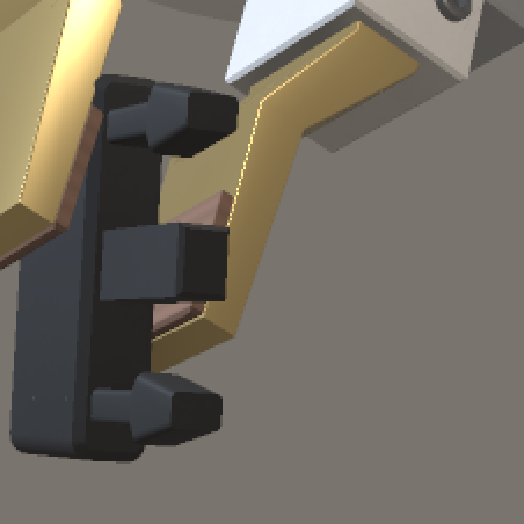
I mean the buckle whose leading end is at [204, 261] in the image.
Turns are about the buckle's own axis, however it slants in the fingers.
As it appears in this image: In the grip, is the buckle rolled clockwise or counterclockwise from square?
counterclockwise

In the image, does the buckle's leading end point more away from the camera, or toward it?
toward
